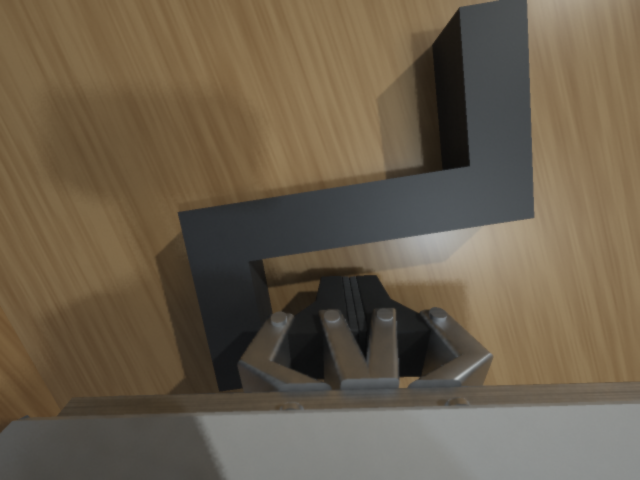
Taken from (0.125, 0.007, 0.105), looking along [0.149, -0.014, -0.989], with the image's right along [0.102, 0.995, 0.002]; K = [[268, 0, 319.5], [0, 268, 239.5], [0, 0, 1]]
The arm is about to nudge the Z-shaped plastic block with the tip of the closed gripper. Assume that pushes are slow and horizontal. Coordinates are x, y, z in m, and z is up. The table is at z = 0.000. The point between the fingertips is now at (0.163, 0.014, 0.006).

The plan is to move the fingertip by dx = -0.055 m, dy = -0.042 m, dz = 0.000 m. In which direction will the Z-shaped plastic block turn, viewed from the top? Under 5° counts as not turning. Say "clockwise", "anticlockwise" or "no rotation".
clockwise
